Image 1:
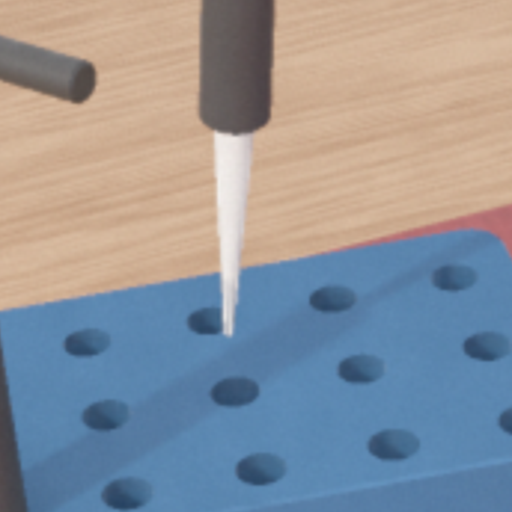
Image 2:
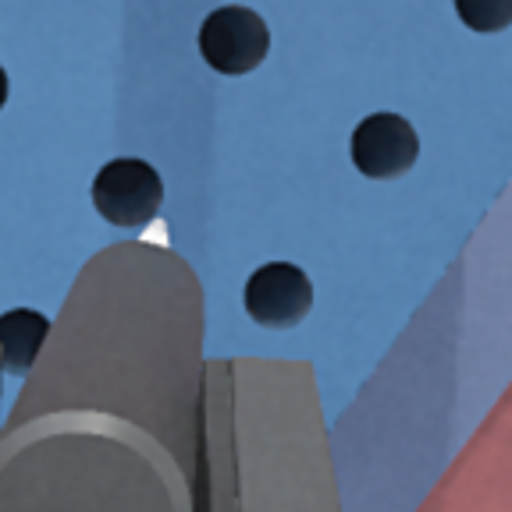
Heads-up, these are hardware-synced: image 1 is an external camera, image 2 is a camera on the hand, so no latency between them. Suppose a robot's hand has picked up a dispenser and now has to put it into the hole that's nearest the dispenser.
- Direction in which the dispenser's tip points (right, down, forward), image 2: [0.07, -0.24, 0.97]
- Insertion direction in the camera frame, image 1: [0.09, 0.82, 0.56]
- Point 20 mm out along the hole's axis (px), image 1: (226, 306)
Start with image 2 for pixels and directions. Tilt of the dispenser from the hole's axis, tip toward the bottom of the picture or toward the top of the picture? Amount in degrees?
3.2° up
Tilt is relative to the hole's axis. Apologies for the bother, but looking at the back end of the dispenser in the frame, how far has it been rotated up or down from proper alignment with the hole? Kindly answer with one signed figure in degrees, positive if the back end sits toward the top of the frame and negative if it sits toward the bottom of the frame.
-3.2°
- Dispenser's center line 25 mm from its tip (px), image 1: (231, 224)
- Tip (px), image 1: (228, 333)
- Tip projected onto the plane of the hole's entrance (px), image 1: (232, 376)
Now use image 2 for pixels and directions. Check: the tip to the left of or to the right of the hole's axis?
Right
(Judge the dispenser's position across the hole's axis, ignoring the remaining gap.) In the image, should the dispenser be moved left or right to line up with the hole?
Left
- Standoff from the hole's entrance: 10.4 mm
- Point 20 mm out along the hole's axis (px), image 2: (132, 206)
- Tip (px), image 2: (158, 224)
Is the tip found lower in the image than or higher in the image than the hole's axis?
Lower
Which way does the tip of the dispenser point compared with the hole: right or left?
Right
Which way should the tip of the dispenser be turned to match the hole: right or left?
Left
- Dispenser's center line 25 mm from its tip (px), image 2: (149, 260)
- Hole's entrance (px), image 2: (127, 192)
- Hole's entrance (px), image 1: (235, 391)
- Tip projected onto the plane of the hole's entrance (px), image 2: (154, 216)
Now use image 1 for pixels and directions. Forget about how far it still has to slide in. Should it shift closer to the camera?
Yes
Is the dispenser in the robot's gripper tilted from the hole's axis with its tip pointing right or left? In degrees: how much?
5.9° left
